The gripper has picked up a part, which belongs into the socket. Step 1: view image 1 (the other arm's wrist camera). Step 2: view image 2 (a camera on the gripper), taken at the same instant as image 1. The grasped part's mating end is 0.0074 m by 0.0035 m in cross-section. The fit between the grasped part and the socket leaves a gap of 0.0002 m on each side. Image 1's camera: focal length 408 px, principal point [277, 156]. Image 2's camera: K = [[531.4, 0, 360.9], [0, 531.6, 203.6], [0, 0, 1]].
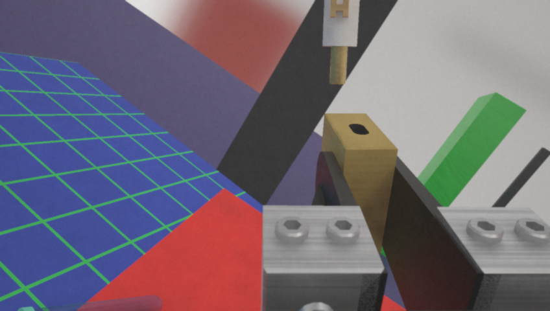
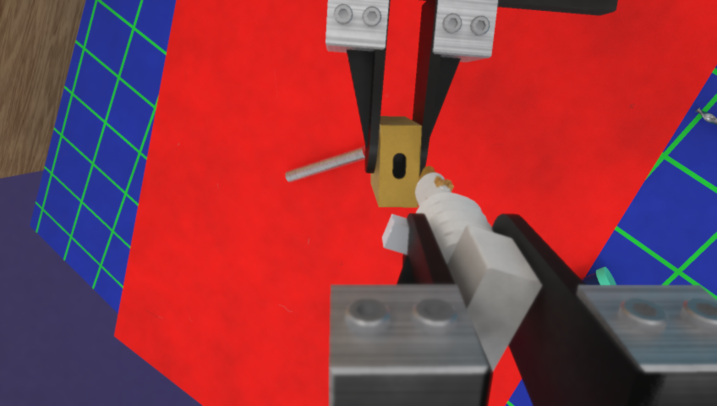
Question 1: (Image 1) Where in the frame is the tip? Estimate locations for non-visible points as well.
[337, 83]
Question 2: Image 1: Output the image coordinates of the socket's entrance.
[358, 129]
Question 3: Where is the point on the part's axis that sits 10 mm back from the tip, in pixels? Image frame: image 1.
[339, 39]
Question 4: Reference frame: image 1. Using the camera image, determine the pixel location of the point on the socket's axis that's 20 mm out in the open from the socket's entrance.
[368, 47]
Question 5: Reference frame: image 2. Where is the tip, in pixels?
[425, 177]
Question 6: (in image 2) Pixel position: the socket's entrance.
[399, 166]
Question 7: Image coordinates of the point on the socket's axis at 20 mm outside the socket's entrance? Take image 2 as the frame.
[408, 178]
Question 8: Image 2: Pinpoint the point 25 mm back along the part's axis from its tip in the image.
[442, 216]
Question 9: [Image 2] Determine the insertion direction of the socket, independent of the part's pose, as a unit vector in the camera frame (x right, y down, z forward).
[-0.05, -0.23, 0.97]
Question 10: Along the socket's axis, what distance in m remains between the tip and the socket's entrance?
0.0112 m
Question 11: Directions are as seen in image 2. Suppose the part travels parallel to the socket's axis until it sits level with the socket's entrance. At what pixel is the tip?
[419, 170]
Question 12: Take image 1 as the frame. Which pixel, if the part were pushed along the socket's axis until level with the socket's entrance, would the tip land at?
[333, 127]
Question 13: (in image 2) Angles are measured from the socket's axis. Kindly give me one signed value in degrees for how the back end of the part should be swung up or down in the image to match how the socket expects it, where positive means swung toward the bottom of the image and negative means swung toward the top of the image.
-10°
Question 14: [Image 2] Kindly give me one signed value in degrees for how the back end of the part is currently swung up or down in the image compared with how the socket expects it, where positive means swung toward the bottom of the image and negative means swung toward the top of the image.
+10°
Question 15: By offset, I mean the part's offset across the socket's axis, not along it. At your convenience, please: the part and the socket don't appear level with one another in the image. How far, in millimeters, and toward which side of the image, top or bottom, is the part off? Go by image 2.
Toward the bottom, 1.4 mm
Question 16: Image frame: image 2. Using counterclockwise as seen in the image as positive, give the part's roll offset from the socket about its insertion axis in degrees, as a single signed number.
-18
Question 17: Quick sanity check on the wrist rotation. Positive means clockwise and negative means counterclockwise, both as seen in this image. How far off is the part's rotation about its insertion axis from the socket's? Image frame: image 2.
18°
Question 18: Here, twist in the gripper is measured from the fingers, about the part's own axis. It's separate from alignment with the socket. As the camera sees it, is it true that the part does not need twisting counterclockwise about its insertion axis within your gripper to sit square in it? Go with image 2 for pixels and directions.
No
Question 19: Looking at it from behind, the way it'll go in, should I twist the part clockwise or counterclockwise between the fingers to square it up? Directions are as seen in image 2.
counterclockwise
